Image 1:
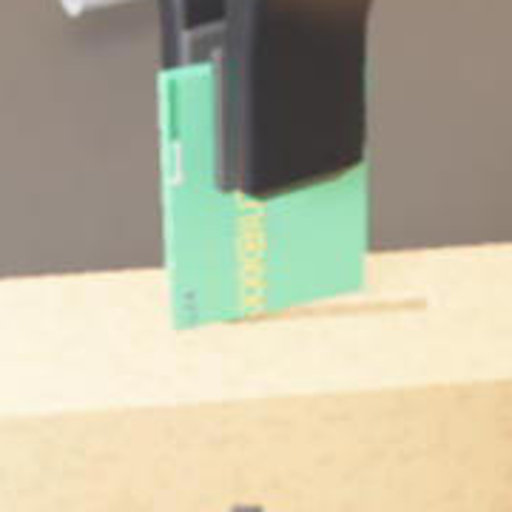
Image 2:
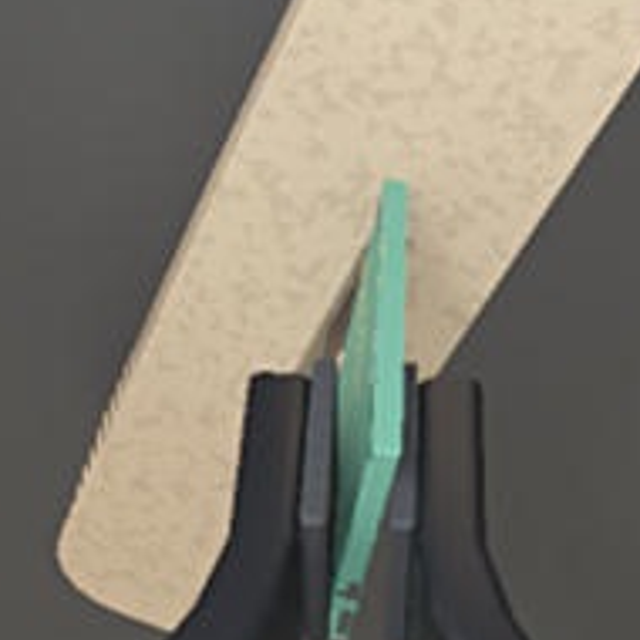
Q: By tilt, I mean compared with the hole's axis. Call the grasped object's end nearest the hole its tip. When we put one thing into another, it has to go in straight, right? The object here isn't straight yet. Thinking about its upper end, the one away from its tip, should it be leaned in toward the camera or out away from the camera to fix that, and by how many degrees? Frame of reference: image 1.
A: In toward the camera, 5 degrees.
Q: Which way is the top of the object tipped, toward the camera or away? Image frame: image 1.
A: away
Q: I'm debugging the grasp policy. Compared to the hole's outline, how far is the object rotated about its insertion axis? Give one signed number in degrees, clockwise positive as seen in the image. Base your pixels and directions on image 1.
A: -13°
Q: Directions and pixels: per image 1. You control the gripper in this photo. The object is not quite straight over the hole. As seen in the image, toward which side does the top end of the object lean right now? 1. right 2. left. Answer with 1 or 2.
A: 2
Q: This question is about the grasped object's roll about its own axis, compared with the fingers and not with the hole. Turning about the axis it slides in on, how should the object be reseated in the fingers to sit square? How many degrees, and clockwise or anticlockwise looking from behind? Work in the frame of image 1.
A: 9 degrees anticlockwise
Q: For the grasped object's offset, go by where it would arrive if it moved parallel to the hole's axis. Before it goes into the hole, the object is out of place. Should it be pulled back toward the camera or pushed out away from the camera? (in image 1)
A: Pushed out
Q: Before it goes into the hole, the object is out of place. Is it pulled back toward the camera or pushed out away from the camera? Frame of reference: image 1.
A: Pulled back
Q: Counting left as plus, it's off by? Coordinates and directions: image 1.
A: 6.9 mm
